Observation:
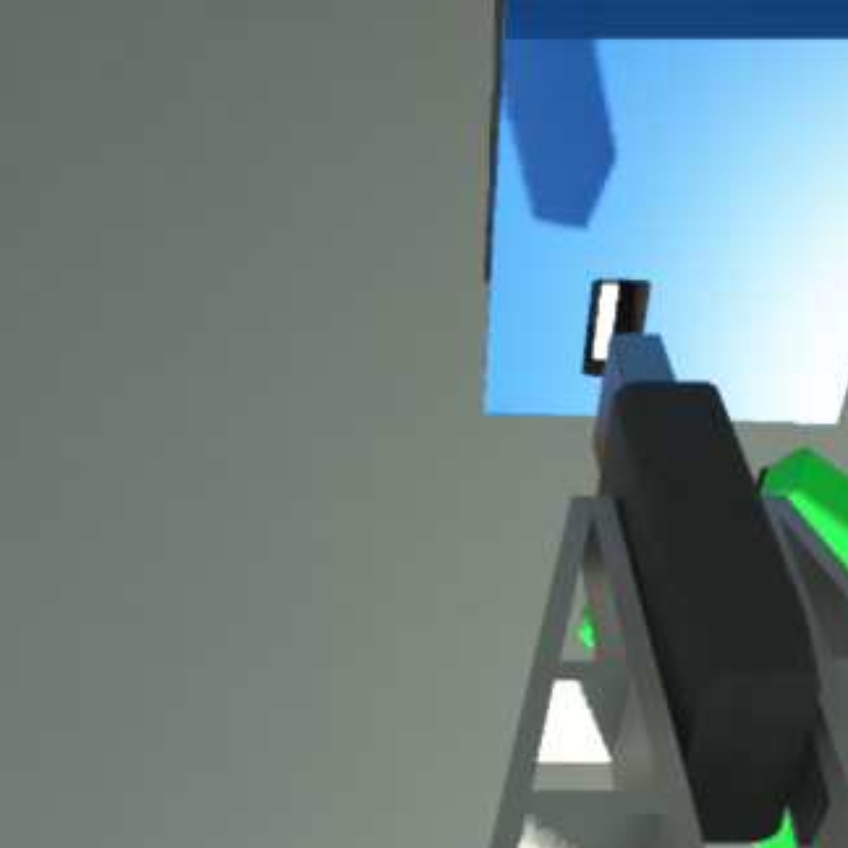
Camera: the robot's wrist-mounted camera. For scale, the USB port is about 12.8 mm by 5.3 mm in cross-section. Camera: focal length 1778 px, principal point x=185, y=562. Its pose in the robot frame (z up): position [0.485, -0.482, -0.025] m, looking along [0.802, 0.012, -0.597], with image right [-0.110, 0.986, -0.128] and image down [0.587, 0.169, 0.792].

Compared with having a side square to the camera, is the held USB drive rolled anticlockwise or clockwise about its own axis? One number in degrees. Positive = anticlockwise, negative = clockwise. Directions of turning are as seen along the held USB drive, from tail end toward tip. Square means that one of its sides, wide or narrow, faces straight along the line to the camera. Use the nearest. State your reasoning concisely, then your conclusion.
Across its tip, its midline runs from x=599, y=390 to x=650, y=390
Square to the camera, that would run from x=600, y=398 to x=650, y=382
So it's rolled about 22° clockwise
Answer: -22
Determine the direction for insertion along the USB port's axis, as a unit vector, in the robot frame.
[0.00, 0.00, -1.00]
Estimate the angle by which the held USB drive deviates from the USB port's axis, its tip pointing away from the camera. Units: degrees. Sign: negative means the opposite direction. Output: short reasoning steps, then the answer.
If it were straight, the held USB drive would be seen about 47° from end-on
It's seen about 36° from end-on
Its tail end leans 47 - 36 = 11° nearer to the camera, so its tip points further from the camera
Answer: 11
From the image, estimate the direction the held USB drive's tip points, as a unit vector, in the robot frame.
[0.24, -0.09, -0.97]
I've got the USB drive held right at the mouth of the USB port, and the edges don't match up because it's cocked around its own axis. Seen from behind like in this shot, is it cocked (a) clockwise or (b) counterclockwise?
a
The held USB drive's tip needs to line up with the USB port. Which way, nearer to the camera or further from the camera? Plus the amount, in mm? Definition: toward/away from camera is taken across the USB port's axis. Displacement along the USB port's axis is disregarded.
3.0 mm further
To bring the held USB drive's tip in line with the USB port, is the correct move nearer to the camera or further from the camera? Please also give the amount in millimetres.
3.0 mm further
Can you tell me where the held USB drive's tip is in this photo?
x=625, y=390
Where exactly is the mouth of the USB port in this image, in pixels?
x=615, y=329
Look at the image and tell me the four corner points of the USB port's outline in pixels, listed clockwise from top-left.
x=592, y=278, x=652, y=279, x=637, y=377, x=580, y=375
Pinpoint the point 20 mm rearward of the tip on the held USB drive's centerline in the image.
x=669, y=531
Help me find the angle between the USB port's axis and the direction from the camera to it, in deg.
45
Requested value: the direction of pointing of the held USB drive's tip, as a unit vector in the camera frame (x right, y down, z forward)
[0.01, -0.64, 0.77]
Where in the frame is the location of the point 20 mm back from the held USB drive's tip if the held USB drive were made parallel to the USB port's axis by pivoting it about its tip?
x=629, y=570
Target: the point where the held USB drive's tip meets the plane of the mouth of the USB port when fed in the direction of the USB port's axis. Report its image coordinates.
x=622, y=305
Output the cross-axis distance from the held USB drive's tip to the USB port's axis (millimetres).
3.1
